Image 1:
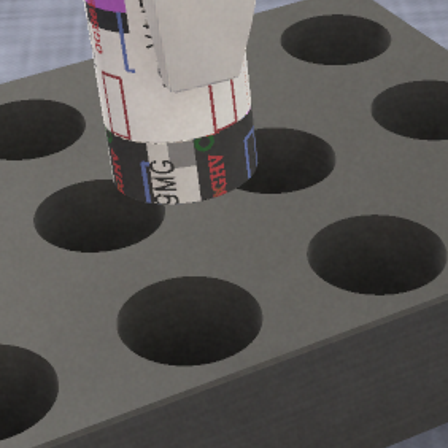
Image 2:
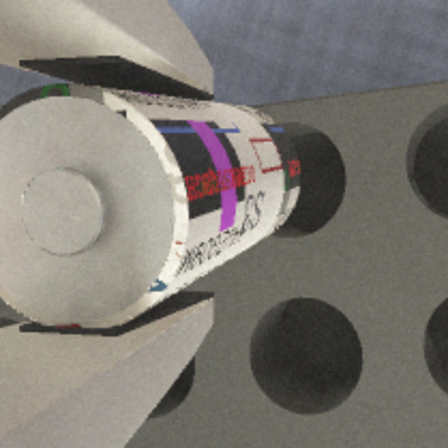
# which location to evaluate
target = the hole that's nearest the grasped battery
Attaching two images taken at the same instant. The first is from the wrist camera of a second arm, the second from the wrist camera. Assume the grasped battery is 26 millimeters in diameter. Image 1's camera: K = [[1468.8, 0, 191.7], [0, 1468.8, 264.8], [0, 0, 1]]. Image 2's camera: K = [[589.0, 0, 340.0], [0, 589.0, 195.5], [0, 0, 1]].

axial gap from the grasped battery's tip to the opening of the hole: 33 mm
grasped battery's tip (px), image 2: [232, 175]
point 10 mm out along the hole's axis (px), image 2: [276, 178]
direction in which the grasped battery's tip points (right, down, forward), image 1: [0.12, 0.86, 0.50]
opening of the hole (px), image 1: [189, 319]
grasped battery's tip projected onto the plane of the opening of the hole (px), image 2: [284, 180]
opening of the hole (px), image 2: [288, 180]
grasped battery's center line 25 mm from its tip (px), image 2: [174, 188]
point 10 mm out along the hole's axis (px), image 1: [186, 277]
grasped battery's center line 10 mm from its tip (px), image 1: [178, 120]
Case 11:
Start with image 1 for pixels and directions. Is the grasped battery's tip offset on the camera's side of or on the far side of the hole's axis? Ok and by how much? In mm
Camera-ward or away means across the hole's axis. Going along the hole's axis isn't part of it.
0 mm
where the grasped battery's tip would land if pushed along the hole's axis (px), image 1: [194, 317]
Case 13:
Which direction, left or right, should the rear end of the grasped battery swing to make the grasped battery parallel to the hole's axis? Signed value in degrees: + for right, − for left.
4
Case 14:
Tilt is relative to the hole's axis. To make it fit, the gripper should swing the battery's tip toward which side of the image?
Left
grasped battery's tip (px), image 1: [185, 170]
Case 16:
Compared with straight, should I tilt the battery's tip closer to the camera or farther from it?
Farther from the camera.
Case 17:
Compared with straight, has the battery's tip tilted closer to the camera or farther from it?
Closer to the camera.
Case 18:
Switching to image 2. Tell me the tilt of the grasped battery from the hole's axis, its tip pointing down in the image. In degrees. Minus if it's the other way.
-6
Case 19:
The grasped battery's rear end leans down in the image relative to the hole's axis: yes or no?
yes
